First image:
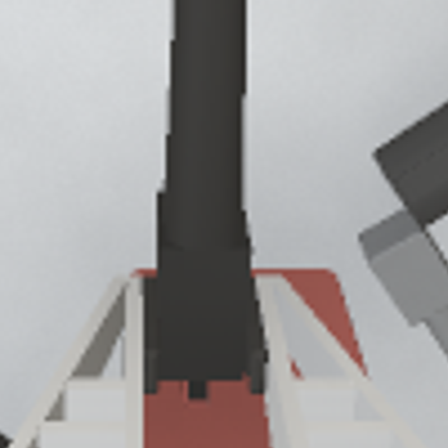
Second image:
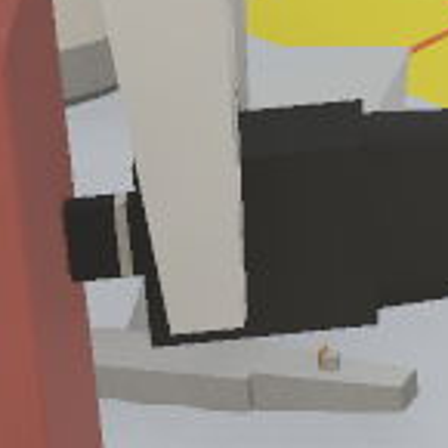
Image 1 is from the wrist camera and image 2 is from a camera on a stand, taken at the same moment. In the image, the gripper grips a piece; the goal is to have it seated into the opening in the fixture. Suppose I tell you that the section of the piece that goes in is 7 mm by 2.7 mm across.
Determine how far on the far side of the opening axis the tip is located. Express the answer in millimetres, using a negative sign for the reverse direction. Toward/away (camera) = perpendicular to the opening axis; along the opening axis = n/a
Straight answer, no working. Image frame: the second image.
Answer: 0

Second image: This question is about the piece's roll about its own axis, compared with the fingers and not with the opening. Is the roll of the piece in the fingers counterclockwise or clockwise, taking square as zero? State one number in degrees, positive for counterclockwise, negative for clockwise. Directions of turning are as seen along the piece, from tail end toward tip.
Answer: 0.0

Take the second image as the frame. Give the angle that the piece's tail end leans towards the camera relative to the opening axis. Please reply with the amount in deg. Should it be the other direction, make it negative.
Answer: 0.0
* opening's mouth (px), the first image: [196, 387]
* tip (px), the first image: [196, 386]
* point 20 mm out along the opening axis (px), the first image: [200, 266]
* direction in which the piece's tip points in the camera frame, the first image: [0.00, 0.87, 0.49]
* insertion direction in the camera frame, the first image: [0.00, 0.87, 0.49]
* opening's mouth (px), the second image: [66, 240]
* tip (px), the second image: [68, 240]
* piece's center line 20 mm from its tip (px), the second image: [290, 218]
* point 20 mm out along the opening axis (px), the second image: [289, 218]
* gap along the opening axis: 0 mm
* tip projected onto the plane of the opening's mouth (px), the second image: [66, 240]
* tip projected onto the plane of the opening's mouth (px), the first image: [196, 387]

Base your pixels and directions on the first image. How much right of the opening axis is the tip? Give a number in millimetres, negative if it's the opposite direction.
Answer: 0
